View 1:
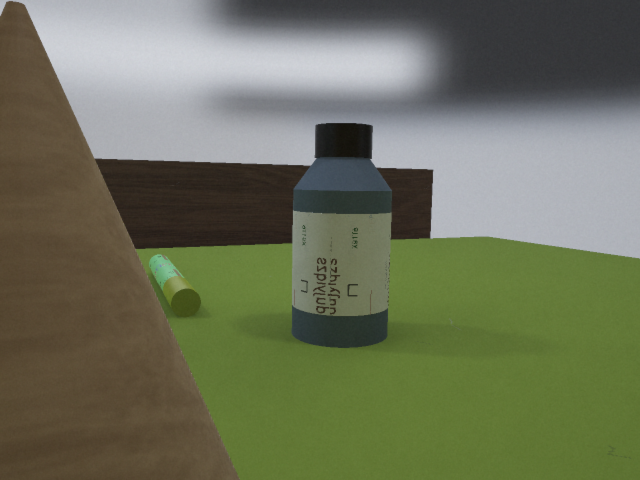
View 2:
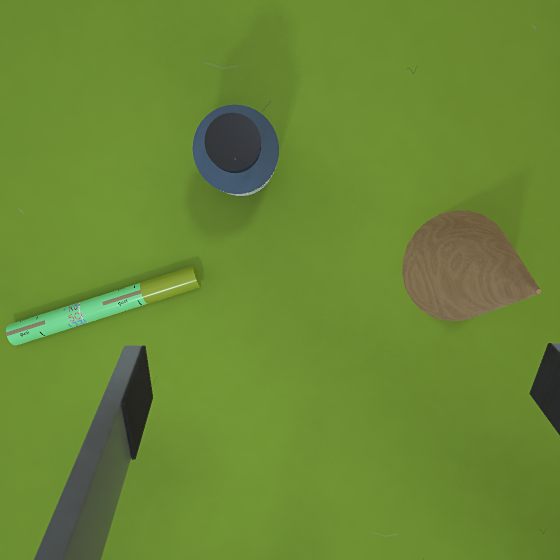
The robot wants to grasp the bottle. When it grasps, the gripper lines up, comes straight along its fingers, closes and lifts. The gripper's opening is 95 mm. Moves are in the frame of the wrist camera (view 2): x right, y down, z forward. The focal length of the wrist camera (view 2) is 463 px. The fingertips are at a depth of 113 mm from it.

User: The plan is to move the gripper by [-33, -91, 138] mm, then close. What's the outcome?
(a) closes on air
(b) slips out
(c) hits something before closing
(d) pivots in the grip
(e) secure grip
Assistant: e

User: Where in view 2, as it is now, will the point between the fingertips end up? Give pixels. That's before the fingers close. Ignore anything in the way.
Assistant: [250, 153]

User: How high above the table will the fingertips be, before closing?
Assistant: 83 mm

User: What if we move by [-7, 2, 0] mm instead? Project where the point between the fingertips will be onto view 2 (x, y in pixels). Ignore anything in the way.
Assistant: [320, 380]

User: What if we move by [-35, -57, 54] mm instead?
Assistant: [228, 184]
